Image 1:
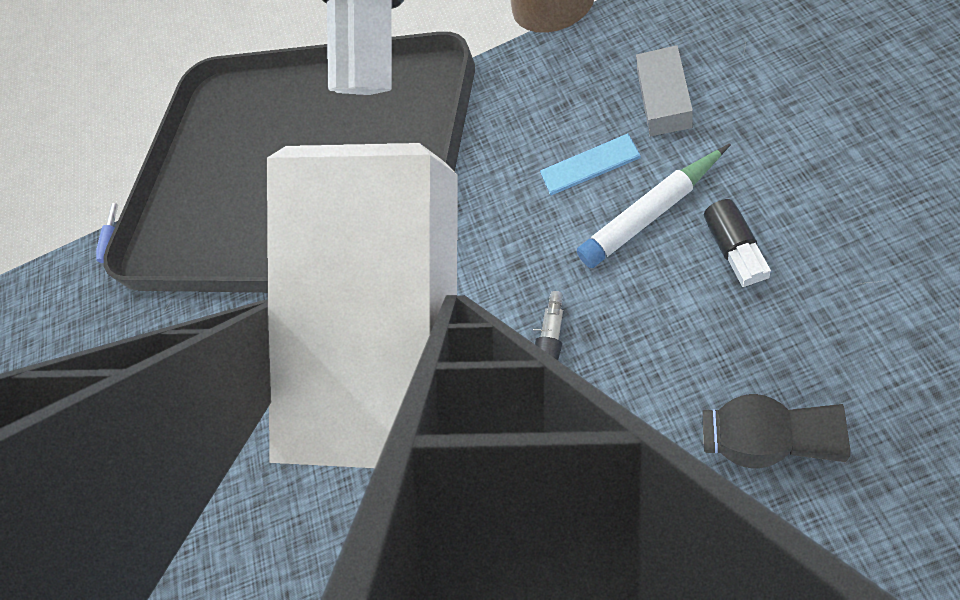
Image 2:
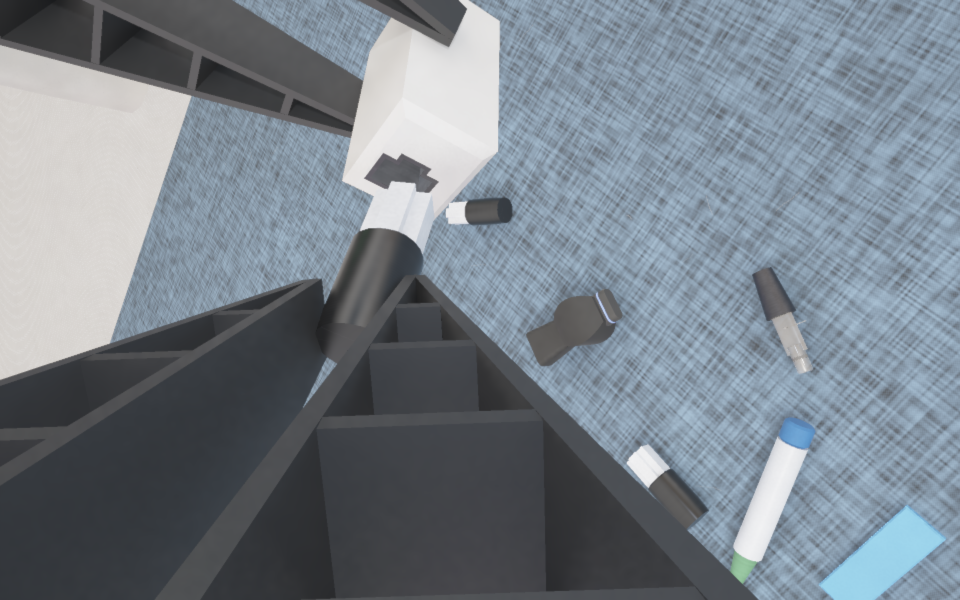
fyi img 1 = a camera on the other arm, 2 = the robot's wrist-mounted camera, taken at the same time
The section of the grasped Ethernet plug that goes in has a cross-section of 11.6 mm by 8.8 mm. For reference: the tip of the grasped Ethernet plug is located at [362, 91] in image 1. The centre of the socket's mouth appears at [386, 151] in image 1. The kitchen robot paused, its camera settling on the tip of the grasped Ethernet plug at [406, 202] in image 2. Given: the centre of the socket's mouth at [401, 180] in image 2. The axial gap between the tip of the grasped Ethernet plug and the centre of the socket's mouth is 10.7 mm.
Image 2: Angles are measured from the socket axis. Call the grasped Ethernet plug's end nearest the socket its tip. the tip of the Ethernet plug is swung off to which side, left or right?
right

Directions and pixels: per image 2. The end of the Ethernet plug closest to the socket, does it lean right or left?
It leans right.

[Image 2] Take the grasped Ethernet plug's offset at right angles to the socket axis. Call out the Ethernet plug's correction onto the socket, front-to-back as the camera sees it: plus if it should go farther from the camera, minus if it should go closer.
+4.0 mm

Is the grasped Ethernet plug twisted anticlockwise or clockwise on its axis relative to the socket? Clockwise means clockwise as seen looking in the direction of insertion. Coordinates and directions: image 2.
anticlockwise

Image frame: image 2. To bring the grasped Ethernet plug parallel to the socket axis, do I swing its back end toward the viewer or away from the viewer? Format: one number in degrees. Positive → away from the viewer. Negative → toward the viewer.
1.2

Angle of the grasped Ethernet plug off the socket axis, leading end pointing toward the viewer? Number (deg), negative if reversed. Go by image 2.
-1.2
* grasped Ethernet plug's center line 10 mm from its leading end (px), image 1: [362, 32]
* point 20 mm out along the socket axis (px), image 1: [386, 37]
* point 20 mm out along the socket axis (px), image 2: [392, 246]
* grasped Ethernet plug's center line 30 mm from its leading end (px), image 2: [366, 310]
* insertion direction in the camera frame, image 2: [0.03, -0.79, 0.61]
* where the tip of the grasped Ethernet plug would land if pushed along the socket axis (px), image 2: [410, 167]
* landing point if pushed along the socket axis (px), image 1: [362, 152]

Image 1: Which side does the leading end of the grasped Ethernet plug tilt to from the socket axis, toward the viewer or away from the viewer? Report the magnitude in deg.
away, 9.0°

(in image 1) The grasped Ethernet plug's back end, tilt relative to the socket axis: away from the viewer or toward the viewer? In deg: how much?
toward, 9.0°
